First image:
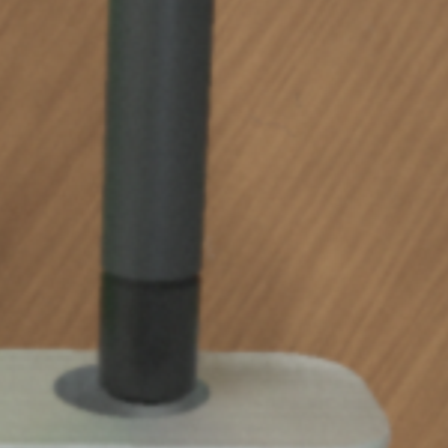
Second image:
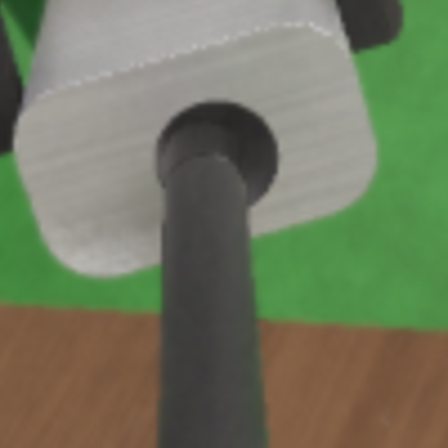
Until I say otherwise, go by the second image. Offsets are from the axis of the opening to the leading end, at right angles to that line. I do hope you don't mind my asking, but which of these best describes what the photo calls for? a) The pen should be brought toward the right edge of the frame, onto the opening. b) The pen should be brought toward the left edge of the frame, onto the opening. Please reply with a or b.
a
